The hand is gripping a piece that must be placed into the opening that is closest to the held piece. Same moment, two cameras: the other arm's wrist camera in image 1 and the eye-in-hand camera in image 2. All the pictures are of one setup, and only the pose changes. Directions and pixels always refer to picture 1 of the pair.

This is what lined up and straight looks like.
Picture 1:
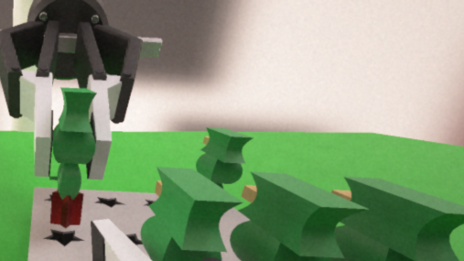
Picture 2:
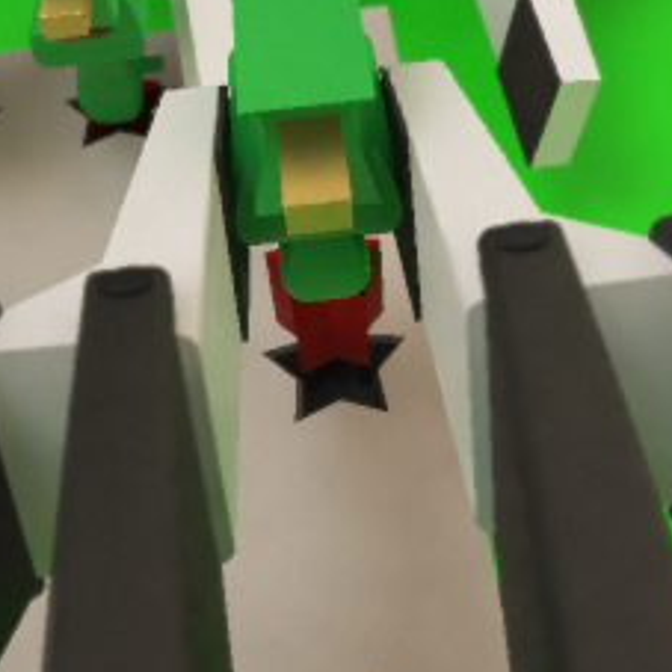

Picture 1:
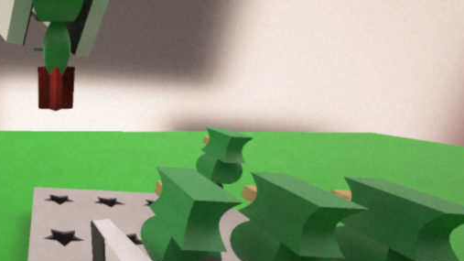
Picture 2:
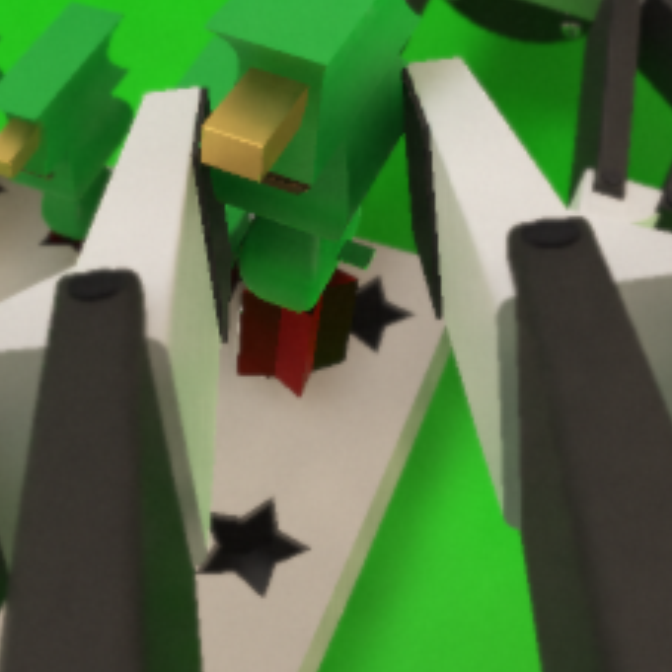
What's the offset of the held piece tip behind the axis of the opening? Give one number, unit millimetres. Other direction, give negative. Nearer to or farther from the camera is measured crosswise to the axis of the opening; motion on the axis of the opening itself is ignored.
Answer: 0.5

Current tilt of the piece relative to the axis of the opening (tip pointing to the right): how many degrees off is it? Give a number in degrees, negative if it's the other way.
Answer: 3
